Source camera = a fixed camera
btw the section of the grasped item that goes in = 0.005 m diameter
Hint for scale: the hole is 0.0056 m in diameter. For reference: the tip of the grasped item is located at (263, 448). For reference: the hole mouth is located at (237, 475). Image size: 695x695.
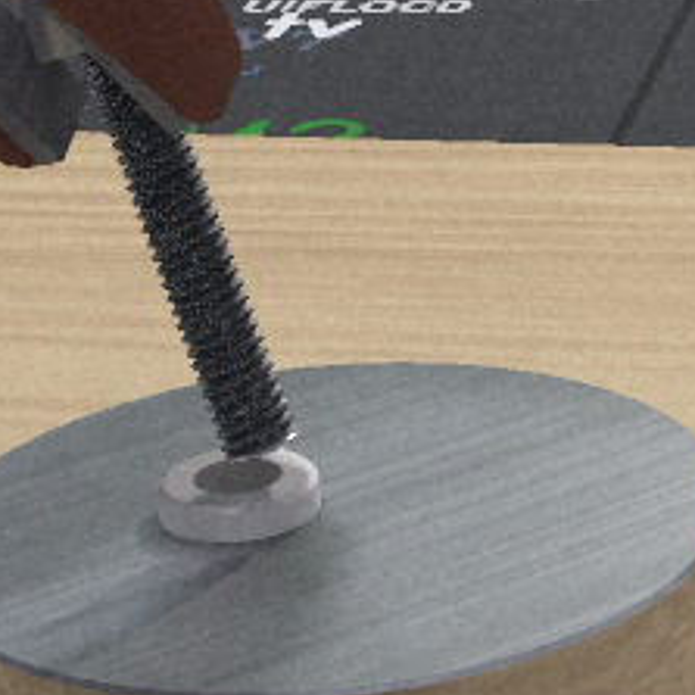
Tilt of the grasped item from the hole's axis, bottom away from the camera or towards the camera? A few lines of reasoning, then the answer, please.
If it were straight, the grasped item would be seen about 68° from end-on
It's seen about 78° from end-on
Its upper end leans 78 - 68 = 10° away from the camera, so its bottom points towards the camera
Final answer: Towards
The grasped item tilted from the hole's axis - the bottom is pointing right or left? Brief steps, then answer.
Bottom at (263, 448)
20 mm back along its center line: (153, 148)
If it were straight, that would be at (237, 144)
The difference has a component of 84.2 px left
At about 16.69 px/mm, that's 84.2 / 16.69 = 5.0 mm
Its upper end leans asin(5.0 / 20) = 14° that way, so its bottom points right
Final answer: Right
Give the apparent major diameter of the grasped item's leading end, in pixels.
78 px
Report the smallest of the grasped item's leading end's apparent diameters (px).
15 px
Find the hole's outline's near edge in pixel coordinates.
(238, 493)
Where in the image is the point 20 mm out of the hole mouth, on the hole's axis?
(211, 173)
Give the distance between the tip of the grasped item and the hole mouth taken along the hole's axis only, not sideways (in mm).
1.9 mm
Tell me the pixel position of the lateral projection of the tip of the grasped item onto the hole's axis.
(235, 447)
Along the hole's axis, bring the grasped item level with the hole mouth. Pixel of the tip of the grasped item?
(265, 477)
